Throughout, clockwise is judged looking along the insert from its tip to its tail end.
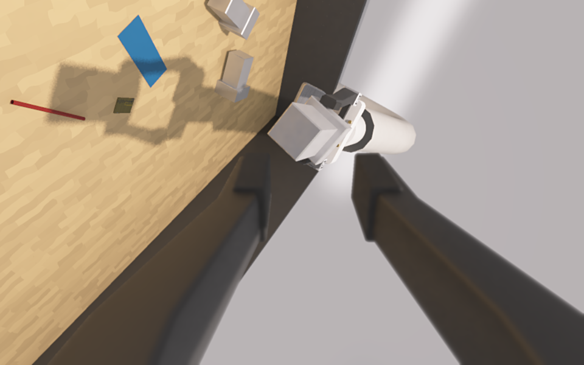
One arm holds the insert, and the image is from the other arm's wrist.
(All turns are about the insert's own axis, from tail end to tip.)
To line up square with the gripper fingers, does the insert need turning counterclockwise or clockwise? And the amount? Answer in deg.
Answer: 14° counterclockwise
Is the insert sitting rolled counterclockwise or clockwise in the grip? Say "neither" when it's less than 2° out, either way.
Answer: clockwise
